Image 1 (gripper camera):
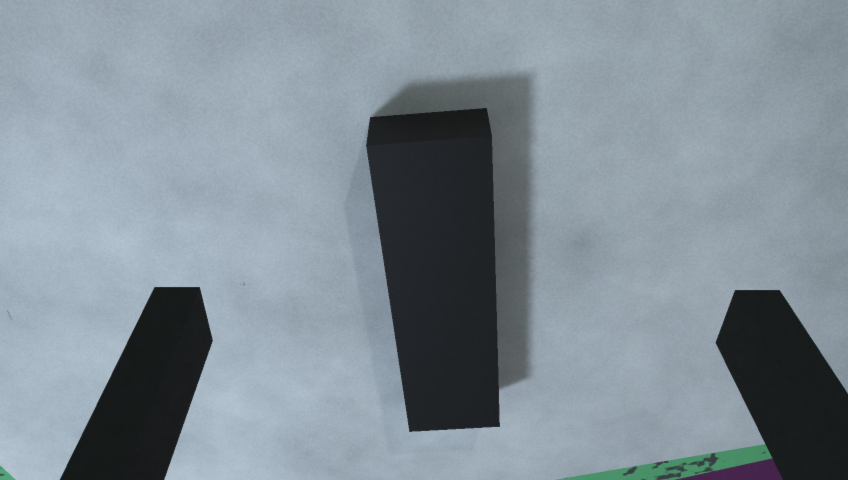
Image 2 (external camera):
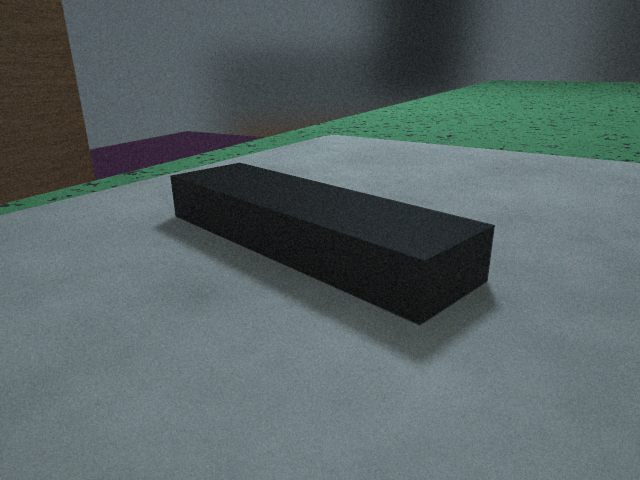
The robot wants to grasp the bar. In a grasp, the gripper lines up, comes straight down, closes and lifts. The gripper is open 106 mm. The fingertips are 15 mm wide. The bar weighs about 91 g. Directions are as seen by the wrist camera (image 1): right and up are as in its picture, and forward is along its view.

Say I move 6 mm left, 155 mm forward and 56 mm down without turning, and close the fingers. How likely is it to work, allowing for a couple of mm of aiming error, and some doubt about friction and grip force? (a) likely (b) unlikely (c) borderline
a
